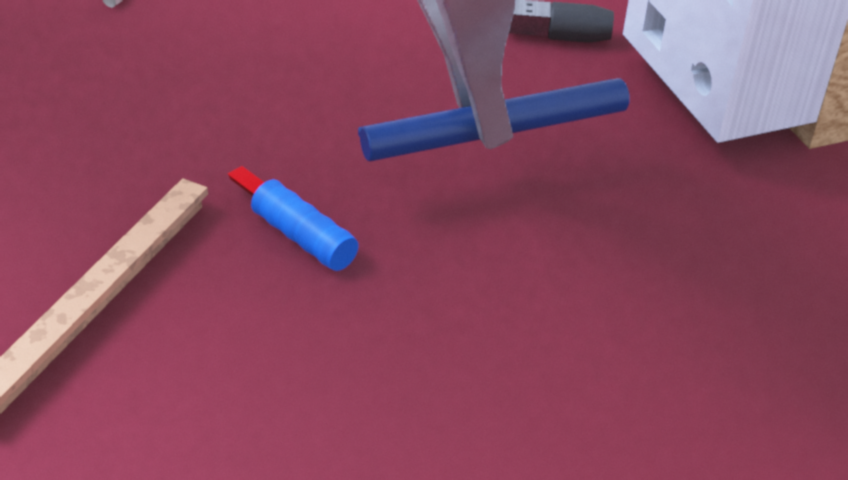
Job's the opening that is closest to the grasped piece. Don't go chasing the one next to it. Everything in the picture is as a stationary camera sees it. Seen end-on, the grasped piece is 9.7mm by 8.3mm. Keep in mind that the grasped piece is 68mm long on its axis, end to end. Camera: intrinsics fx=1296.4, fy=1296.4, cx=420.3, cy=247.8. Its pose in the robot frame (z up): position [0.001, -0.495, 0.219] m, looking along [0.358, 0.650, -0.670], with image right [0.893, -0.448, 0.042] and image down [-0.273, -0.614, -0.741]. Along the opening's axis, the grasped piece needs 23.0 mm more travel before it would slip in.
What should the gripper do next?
It's lined up and straight, so guide it straight in.

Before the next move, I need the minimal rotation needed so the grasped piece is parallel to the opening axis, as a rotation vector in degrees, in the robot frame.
[0, 0, 0]

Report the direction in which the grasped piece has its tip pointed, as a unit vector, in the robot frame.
[0.99, -0.10, 0.00]

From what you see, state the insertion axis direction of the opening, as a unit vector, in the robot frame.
[0.99, -0.10, 0.00]
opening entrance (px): [702, 78]
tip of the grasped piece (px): [622, 94]
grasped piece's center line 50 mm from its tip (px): [435, 130]
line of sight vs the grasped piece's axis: 63°
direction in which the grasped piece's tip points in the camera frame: [0.94, -0.21, 0.29]
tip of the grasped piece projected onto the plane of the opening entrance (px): [702, 78]
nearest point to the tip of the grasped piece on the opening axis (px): [622, 94]
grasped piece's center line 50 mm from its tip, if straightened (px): [435, 130]
